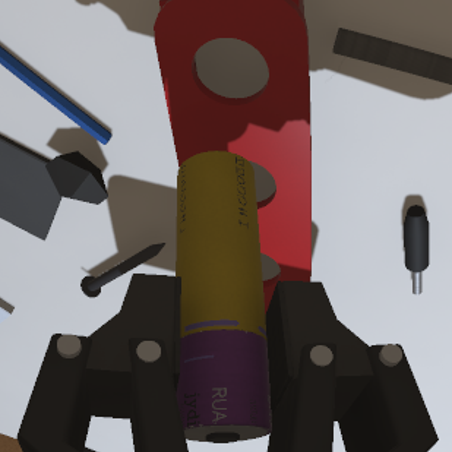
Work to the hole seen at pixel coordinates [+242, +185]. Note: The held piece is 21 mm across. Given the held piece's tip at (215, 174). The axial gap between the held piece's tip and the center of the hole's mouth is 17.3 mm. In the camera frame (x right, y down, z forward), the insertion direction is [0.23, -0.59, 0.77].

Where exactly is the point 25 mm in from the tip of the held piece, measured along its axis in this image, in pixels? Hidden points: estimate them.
(218, 254)
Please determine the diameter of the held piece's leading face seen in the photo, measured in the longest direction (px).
77
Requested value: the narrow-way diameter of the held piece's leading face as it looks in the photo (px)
46
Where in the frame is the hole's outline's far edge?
(235, 208)
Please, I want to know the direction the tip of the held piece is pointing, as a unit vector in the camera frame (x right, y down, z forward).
[0.00, -0.76, 0.65]
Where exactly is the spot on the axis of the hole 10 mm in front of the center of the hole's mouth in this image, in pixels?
(237, 207)
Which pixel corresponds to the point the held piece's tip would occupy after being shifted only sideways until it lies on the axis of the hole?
(232, 224)
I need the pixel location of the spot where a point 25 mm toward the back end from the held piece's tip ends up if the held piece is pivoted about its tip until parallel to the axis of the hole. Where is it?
(195, 240)
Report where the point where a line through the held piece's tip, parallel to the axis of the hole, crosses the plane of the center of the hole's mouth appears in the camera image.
(227, 136)
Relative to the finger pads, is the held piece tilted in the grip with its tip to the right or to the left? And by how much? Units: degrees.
0.9 degrees left
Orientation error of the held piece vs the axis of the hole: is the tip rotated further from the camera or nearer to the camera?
Nearer
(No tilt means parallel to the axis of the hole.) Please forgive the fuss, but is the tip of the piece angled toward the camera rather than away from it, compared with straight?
Yes
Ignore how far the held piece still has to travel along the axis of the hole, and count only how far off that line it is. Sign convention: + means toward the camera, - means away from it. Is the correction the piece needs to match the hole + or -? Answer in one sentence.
The correction is -.
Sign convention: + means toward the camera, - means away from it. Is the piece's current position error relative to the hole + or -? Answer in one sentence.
The error is +.
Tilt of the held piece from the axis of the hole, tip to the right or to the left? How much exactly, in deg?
14.8 degrees left
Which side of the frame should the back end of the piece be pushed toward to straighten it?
Left
